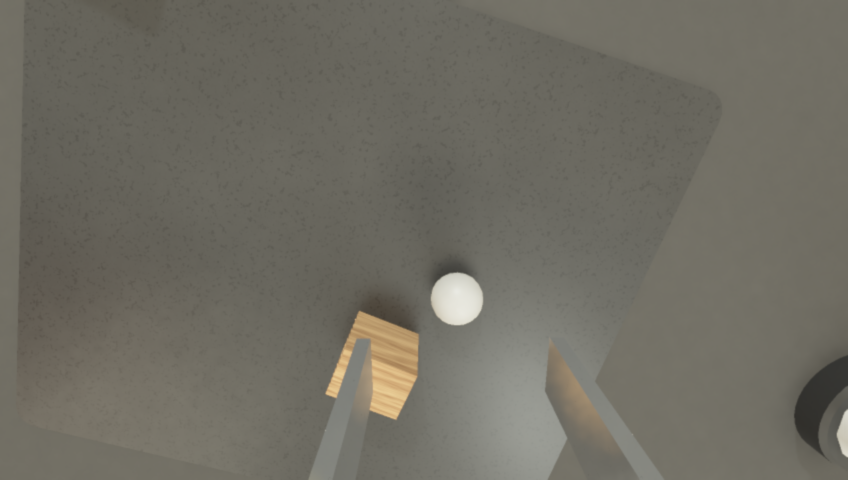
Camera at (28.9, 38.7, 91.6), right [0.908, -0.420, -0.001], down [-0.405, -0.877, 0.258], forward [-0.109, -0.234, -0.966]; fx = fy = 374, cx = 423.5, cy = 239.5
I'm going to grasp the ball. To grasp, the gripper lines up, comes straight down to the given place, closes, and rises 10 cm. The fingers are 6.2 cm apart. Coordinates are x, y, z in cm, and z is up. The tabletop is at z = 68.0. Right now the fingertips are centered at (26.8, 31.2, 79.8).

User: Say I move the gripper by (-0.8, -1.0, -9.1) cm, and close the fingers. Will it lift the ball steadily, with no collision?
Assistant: No
